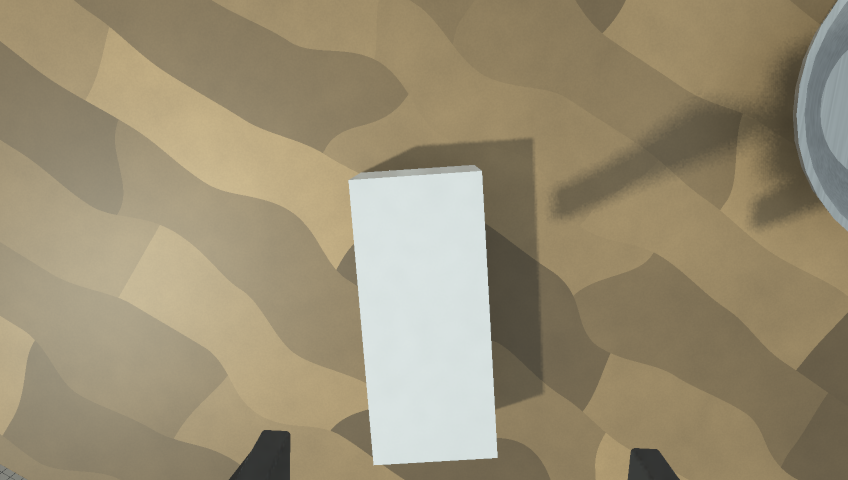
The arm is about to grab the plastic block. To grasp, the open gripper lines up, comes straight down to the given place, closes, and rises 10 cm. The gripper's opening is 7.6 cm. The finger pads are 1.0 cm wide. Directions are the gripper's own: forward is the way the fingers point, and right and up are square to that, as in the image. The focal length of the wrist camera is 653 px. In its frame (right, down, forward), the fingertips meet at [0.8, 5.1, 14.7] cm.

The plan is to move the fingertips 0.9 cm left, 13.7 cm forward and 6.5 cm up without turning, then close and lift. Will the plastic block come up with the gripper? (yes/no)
no

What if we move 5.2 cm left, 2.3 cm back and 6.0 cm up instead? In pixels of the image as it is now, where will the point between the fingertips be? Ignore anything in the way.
[189, 200]
